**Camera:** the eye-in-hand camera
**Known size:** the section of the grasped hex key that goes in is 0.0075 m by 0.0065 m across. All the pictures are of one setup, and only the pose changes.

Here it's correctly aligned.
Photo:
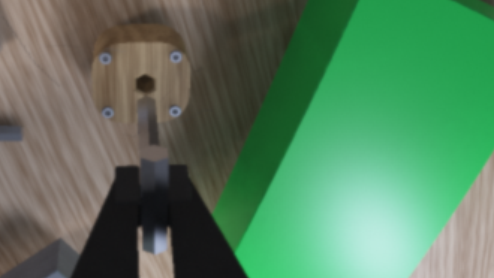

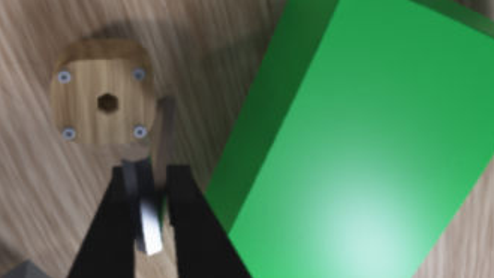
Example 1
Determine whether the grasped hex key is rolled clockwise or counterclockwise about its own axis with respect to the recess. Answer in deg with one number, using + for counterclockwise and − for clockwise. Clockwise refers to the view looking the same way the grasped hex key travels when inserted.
6
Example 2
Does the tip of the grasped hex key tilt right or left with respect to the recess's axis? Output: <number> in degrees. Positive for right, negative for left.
7
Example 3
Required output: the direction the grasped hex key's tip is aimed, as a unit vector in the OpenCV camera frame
[0.10, -0.59, 0.80]

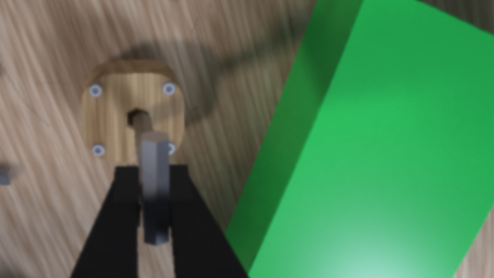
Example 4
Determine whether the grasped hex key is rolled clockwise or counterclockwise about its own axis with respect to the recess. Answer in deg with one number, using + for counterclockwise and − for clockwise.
0
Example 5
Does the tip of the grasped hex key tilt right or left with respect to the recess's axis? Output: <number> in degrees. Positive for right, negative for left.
-1
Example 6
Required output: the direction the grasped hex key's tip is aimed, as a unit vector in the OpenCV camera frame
[-0.05, -0.48, 0.88]

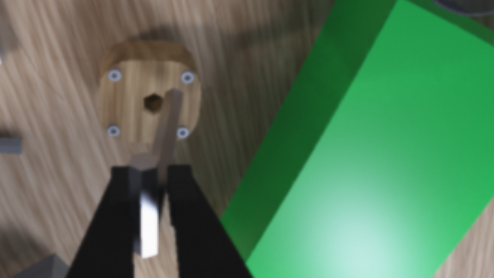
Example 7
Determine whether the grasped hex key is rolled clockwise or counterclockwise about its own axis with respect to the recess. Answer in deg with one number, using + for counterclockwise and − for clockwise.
3
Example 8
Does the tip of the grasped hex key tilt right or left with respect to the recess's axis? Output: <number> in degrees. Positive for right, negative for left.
10
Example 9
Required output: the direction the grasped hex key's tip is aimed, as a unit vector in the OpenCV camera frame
[0.15, -0.64, 0.75]

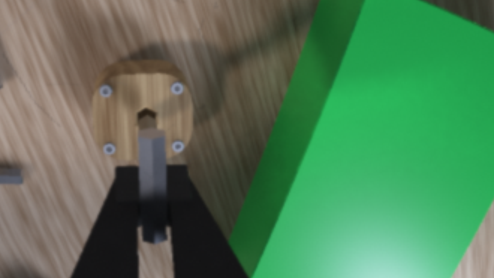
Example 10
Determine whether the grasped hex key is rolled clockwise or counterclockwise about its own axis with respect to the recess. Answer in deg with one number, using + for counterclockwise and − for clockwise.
0
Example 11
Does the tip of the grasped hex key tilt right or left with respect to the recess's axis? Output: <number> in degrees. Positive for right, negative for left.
0
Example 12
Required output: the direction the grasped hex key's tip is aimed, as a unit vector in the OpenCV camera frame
[-0.02, -0.46, 0.89]

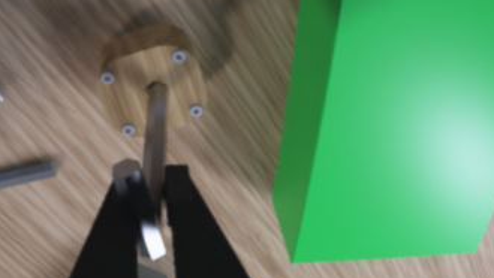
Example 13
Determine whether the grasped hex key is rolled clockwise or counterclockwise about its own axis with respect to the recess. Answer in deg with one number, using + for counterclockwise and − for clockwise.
-4
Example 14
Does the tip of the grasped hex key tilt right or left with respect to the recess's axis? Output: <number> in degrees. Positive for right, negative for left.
5
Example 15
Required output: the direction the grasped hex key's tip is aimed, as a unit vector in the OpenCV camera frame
[0.05, -0.67, 0.74]

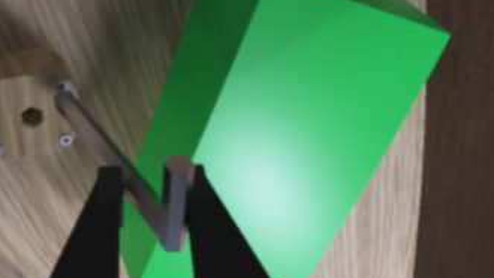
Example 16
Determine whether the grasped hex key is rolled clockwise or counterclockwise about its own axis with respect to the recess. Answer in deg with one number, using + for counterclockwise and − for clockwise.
0
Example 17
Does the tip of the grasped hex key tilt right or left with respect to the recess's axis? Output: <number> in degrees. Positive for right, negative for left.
-14
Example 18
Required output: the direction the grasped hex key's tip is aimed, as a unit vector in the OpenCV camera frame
[-0.50, -0.61, 0.61]

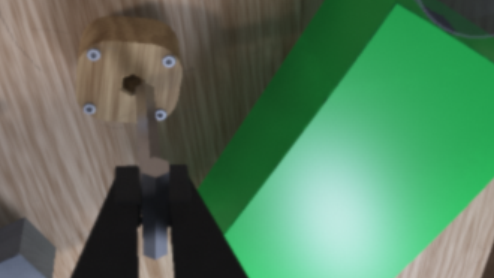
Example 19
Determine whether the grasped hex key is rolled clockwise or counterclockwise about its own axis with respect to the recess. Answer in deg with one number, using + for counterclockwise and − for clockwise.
7
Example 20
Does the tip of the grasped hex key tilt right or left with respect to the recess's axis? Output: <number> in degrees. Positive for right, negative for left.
-1
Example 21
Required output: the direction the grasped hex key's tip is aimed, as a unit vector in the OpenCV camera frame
[-0.03, -0.67, 0.74]
